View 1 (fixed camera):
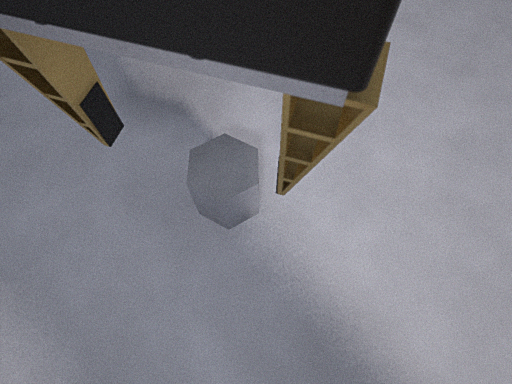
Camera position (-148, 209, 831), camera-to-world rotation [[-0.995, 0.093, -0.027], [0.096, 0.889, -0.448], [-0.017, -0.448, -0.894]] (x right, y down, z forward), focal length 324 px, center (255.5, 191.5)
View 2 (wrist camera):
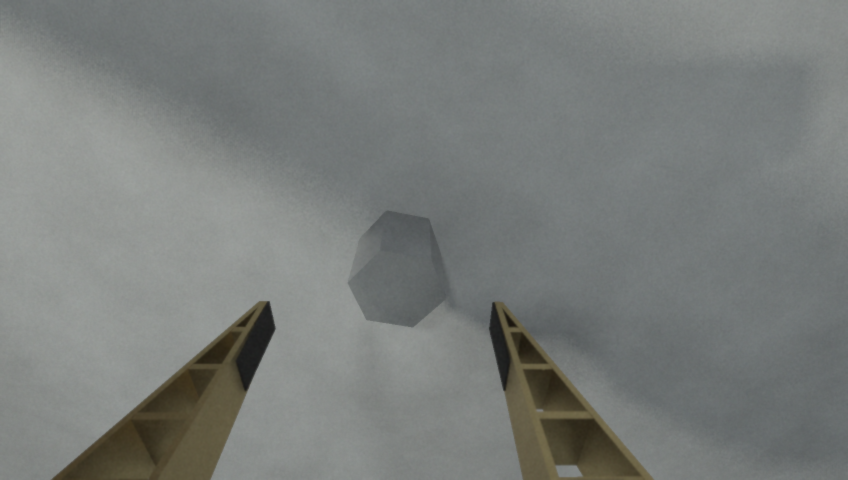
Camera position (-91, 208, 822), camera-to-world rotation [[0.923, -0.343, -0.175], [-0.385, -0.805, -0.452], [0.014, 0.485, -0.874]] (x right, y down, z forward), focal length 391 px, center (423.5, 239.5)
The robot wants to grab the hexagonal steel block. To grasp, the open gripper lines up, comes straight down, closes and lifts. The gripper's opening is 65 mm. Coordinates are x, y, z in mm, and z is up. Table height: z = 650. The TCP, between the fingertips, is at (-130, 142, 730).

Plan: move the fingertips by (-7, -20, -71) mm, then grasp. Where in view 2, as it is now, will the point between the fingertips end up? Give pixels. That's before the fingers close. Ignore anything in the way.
(399, 253)

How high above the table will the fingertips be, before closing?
9 mm

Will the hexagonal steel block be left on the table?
No

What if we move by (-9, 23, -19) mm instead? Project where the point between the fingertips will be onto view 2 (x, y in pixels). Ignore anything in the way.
(330, 235)

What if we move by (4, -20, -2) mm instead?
(420, 351)

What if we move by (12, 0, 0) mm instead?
(418, 303)

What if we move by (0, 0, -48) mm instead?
(391, 238)

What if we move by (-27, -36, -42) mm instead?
(369, 329)

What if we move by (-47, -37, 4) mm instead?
(305, 438)

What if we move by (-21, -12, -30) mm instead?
(354, 304)

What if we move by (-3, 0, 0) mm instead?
(374, 318)
